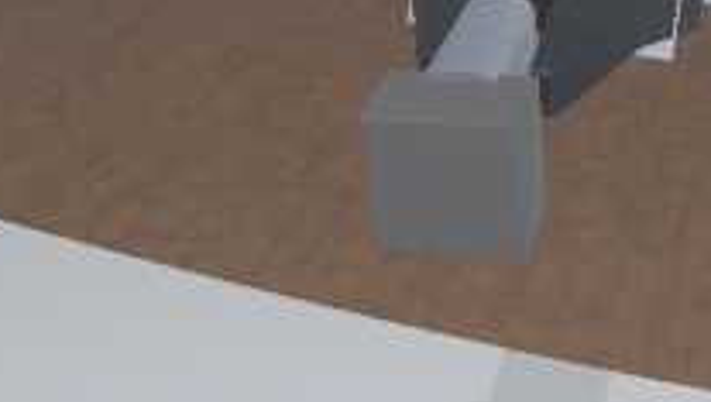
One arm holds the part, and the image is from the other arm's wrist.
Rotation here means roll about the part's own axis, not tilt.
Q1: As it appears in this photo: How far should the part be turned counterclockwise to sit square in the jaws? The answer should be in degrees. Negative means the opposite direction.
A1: -7
